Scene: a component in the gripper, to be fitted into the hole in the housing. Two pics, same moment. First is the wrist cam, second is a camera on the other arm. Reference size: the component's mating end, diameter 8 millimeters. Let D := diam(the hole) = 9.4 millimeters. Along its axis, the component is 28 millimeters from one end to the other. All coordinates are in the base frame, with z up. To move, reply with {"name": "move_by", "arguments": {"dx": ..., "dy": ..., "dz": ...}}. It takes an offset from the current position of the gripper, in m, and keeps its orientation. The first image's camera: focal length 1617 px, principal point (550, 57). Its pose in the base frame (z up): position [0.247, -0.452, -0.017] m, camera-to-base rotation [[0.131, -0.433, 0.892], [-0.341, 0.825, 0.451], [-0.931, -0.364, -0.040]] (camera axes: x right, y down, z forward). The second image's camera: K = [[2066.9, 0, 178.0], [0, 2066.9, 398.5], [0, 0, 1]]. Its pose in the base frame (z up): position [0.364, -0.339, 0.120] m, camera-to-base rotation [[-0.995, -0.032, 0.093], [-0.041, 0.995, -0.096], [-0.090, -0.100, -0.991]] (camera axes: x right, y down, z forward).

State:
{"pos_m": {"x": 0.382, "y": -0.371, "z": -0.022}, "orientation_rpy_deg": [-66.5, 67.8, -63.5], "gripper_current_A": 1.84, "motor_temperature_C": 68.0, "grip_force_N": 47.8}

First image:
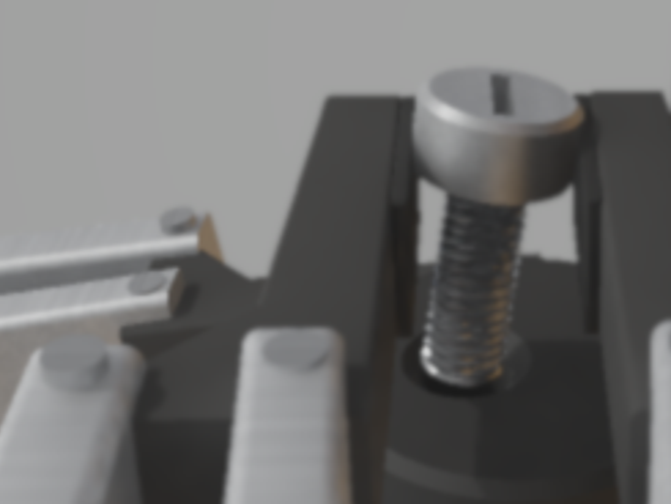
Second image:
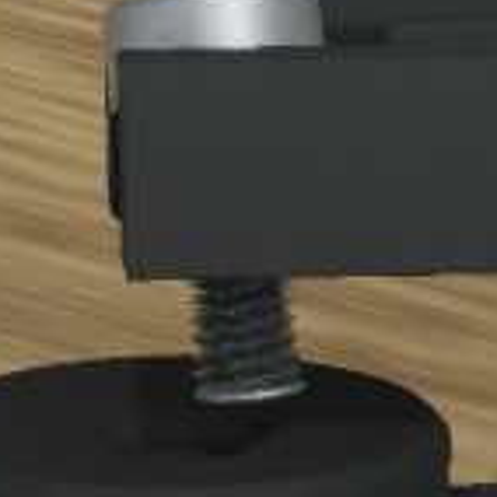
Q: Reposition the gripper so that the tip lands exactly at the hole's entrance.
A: {"name": "move_by", "arguments": {"dx": 0.005, "dy": 0.003, "dz": 0.000}}
